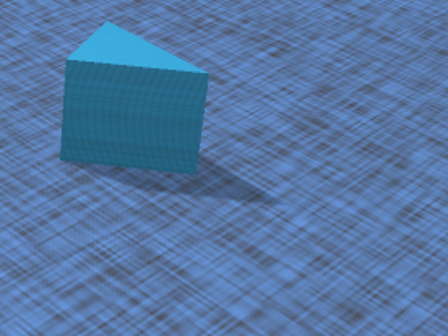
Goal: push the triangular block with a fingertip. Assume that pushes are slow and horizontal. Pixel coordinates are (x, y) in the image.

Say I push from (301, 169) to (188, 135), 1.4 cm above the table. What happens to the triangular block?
It slides along with almost no turn.
